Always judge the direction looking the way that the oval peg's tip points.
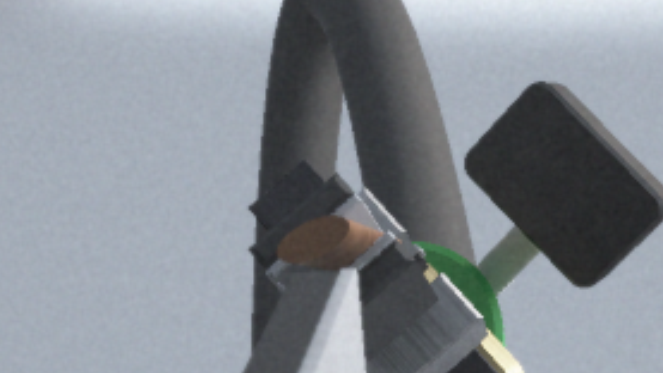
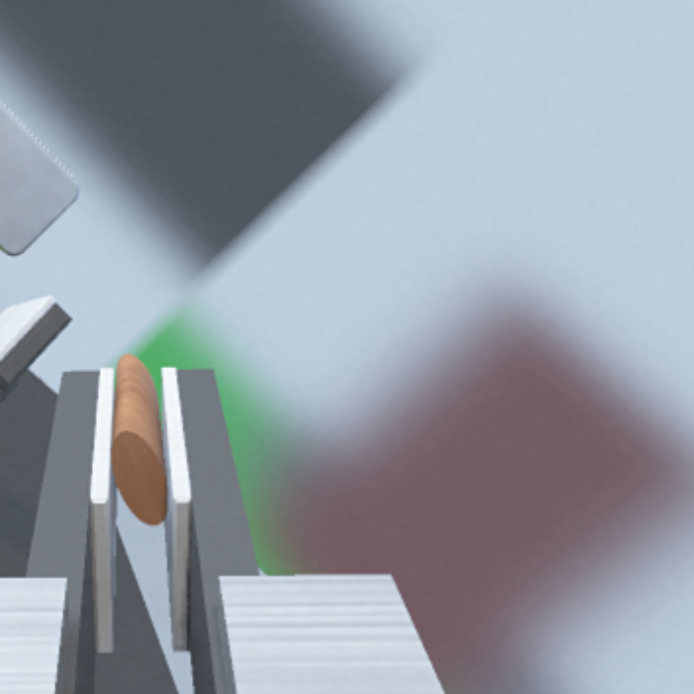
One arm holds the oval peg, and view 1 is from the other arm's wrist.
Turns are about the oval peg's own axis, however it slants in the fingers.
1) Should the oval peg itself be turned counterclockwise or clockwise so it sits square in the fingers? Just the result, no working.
clockwise

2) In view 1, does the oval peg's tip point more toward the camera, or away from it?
toward
